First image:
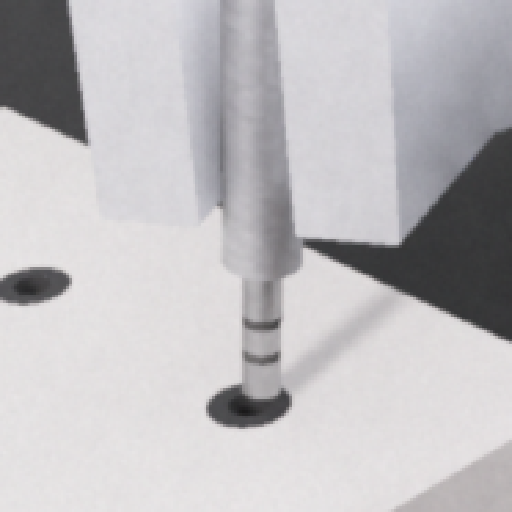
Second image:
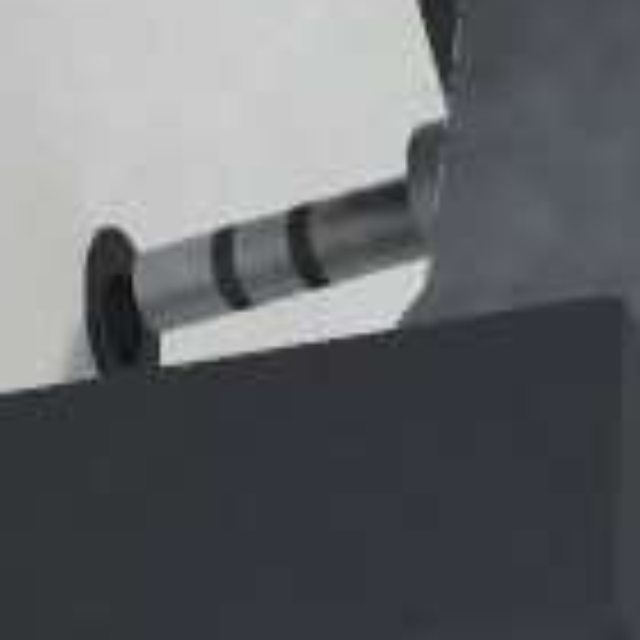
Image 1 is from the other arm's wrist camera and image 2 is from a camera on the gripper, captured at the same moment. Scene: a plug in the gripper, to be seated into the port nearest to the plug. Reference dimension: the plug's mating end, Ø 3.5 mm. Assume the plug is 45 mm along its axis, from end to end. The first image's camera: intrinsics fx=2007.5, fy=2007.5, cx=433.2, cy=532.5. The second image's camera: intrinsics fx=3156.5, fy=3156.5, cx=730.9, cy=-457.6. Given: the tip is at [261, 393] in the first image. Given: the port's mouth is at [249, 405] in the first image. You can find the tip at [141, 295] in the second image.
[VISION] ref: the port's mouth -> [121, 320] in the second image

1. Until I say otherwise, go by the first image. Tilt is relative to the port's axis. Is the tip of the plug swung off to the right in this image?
No.

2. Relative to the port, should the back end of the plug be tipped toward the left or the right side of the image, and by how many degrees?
Toward the left side, 6 degrees

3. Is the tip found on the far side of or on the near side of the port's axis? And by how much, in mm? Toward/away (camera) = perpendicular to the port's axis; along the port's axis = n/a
near side, 1 mm

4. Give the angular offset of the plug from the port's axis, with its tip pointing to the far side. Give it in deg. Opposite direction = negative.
+3

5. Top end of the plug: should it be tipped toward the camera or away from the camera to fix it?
away
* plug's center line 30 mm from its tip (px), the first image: [263, 90]
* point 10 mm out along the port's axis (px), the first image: [237, 310]
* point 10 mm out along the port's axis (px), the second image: [344, 275]
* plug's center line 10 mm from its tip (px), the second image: [356, 233]
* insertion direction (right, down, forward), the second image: [-0.96, 0.22, 0.14]
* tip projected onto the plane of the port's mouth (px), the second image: [109, 301]
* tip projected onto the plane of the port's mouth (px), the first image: [262, 406]

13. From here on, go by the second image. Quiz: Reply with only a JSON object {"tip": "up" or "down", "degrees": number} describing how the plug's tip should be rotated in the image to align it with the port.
{"tip": "up", "degrees": 4}
